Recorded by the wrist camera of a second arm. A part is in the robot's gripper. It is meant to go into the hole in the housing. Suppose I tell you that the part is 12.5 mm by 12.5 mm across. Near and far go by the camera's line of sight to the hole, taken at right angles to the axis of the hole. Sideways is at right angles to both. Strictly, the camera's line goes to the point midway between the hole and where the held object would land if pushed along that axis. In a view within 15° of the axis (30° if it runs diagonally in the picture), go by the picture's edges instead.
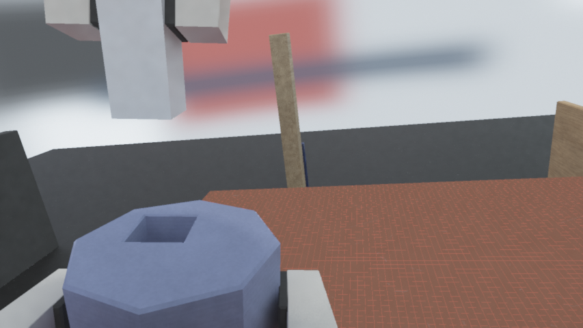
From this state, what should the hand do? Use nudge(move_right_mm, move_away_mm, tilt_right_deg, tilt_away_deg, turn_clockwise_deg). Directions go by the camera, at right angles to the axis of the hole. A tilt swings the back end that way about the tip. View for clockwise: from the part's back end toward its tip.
nudge(0.0, 0.0, 0, 0, 0)

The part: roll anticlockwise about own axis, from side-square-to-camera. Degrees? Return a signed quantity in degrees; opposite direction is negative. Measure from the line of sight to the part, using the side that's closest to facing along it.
-20
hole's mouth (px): [162, 227]
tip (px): [151, 114]
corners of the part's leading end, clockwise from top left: [111, 118], [134, 109], [186, 109], [171, 119]
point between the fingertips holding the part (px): [143, 34]
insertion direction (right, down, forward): [-0.02, 0.95, 0.31]
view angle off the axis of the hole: 63 degrees
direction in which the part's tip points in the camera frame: [-0.02, 0.95, 0.31]
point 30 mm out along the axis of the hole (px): [151, 109]
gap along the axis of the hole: 28.9 mm
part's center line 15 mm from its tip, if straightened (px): [144, 45]
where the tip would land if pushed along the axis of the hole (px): [162, 227]
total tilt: 0 degrees
